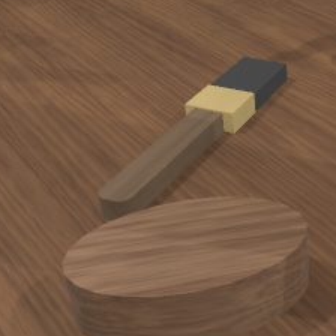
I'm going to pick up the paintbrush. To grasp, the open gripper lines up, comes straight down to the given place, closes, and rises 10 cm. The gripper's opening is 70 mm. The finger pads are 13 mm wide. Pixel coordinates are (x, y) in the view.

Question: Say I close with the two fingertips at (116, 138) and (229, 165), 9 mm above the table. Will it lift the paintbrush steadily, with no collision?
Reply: Yes.
